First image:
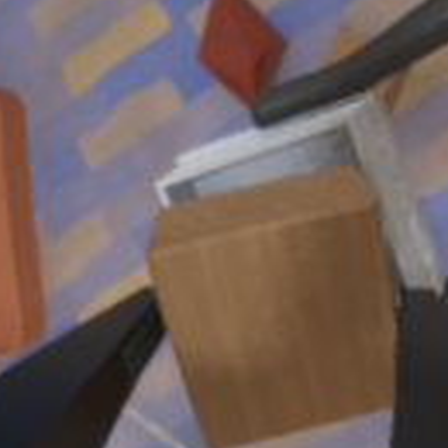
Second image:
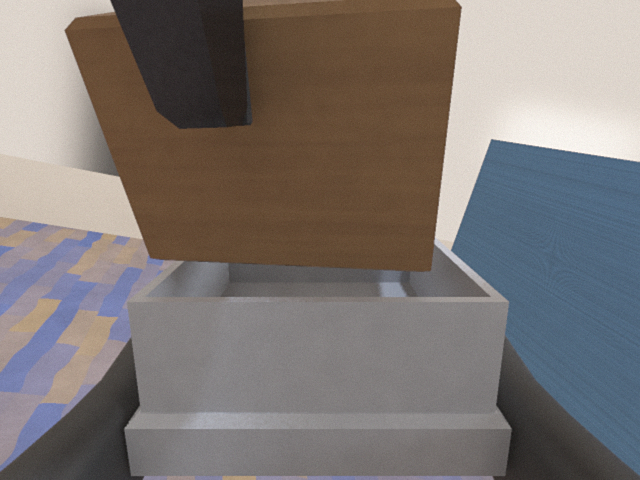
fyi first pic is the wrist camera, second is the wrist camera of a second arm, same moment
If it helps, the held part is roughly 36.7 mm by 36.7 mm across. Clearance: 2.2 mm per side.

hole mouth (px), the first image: [288, 250]
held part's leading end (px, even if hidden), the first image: [275, 274]
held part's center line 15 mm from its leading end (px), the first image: [280, 302]
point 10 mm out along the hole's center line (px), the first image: [274, 269]
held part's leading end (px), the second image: [308, 201]
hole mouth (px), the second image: [318, 249]
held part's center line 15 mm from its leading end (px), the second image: [300, 110]
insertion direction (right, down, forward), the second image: [0.00, 0.97, 0.25]
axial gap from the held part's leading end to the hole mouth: 7.9 mm
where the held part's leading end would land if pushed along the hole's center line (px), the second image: [308, 247]
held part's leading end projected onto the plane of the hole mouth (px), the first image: [286, 259]

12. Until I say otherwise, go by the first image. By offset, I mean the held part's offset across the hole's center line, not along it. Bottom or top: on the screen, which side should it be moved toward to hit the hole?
top

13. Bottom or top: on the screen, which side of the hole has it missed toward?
bottom

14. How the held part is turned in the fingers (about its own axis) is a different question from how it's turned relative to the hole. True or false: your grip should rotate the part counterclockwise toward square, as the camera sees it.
False

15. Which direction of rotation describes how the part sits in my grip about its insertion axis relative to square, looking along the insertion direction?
Counterclockwise

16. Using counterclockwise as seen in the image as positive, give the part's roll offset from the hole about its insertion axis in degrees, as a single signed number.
-9

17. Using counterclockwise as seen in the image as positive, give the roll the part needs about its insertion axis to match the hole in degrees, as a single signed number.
9

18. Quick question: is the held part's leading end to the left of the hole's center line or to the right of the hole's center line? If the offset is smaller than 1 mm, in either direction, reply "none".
none

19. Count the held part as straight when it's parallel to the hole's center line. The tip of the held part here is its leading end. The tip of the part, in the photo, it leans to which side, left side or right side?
left

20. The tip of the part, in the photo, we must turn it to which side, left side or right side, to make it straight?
right

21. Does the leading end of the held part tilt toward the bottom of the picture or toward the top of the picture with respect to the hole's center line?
down

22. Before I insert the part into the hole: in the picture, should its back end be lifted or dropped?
Dropped

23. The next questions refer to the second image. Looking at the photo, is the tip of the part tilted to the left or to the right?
To the right.

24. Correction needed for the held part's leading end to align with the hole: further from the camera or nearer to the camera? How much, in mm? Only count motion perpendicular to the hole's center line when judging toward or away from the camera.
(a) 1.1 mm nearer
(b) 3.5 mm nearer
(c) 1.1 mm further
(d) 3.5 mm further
a
